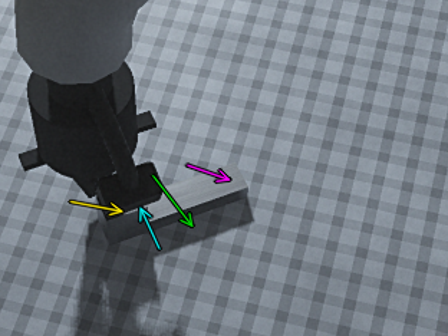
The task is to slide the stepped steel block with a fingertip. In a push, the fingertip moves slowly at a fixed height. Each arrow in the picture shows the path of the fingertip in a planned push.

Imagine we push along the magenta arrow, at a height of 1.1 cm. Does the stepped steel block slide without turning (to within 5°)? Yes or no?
No
